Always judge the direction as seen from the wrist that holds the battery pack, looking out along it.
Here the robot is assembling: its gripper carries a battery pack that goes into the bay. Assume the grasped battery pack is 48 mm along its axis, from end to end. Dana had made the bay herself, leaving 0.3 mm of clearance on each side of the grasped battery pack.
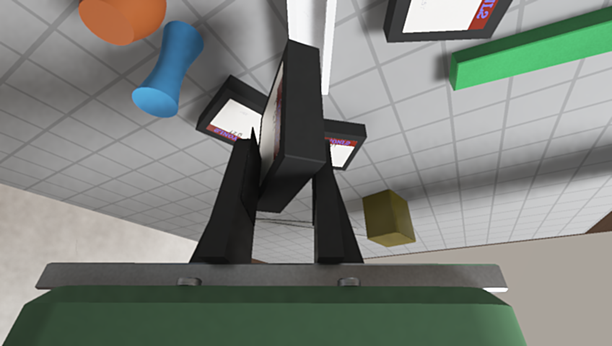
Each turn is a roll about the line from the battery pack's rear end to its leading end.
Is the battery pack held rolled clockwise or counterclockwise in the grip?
Clockwise
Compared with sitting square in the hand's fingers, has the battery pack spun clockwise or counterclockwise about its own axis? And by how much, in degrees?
21 deg clockwise
